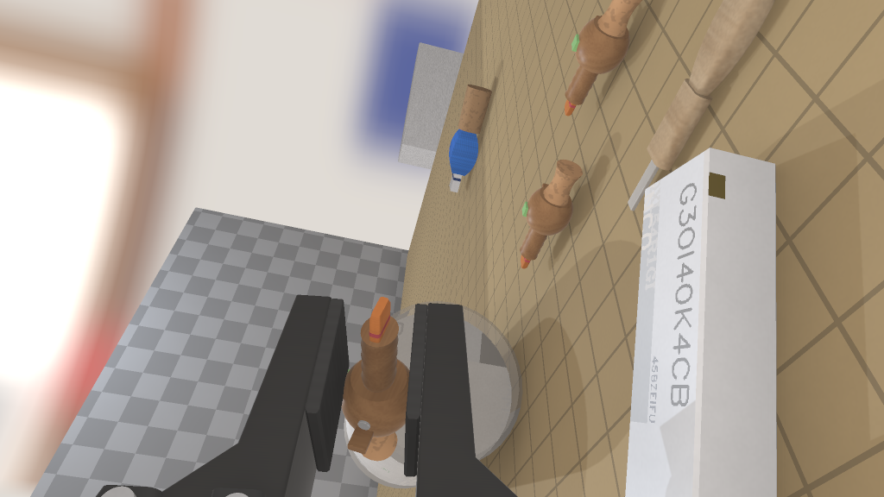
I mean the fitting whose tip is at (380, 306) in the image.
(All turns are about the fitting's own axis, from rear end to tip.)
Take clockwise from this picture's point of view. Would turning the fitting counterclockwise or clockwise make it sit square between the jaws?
counterclockwise

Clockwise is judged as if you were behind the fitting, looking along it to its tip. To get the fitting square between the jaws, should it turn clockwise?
yes

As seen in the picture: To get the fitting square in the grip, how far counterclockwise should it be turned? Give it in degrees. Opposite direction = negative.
14
